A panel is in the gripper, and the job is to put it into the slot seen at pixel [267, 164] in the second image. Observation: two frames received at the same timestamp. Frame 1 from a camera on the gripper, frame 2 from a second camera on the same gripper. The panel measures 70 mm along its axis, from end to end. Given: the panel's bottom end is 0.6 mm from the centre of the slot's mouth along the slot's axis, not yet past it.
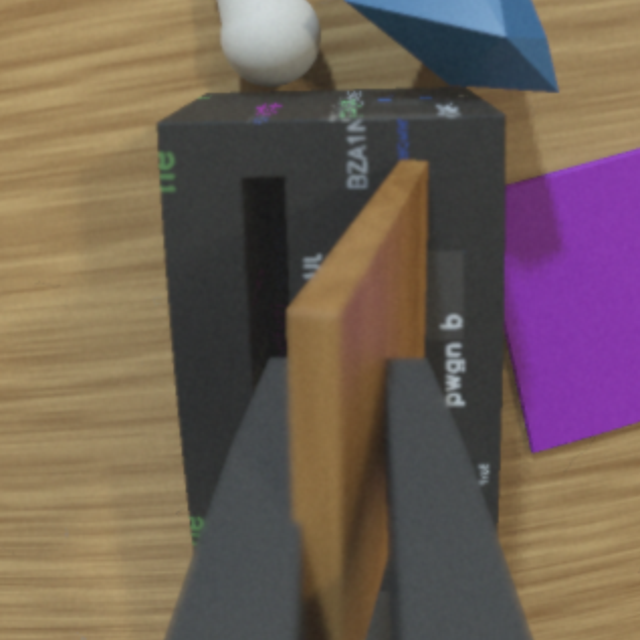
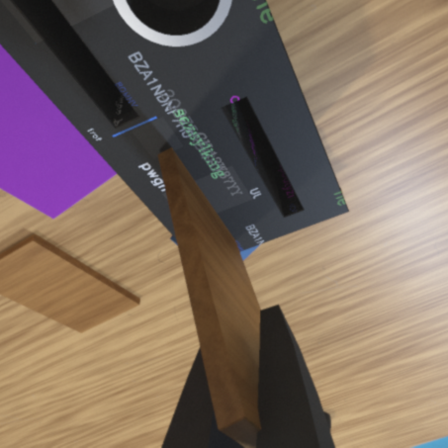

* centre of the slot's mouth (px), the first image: x=269, y=317
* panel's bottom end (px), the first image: x=412, y=295
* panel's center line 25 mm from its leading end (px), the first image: x=390, y=354
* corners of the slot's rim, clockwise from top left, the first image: x=241, y=178, x=284, y=177, x=296, y=443, x=257, y=443
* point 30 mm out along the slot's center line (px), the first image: x=249, y=396
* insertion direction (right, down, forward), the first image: [-0.02, -0.10, 1.00]
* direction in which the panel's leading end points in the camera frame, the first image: [0.16, -0.10, 0.98]
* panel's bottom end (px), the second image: x=201, y=202
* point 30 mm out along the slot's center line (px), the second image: x=286, y=249
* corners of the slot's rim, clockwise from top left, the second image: x=221, y=107, x=246, y=97, x=303, y=209, x=284, y=217
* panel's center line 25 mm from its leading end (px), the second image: x=220, y=266
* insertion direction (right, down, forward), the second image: [-0.14, -0.68, 0.72]
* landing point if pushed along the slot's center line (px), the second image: x=201, y=201
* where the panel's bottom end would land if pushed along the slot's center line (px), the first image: x=412, y=294
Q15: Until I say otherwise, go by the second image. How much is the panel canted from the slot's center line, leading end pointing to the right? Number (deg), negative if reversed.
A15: -10
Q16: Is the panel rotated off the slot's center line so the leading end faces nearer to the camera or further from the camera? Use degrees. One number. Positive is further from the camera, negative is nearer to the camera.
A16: 3
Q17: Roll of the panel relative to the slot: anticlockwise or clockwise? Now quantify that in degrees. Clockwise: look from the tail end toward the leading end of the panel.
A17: 2° clockwise
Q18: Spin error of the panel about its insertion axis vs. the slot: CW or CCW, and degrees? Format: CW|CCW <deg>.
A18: CW 2
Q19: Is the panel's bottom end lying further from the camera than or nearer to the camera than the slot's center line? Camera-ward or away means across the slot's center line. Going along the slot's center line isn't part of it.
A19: further
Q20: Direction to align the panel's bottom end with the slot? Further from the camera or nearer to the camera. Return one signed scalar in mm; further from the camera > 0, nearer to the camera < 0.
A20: -10.5
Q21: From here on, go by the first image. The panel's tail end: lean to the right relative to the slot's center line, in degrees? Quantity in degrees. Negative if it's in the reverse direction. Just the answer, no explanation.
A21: -10
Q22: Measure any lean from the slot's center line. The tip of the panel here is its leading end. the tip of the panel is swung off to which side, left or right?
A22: right
